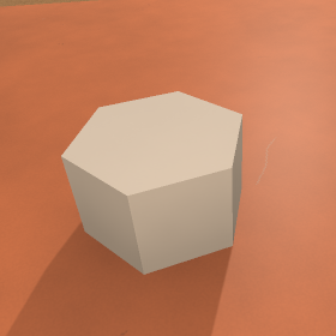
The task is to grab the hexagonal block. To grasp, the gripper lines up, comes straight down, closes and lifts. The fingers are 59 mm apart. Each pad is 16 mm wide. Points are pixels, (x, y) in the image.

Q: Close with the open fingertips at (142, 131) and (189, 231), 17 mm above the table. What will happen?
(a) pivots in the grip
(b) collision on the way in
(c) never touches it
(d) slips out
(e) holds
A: e
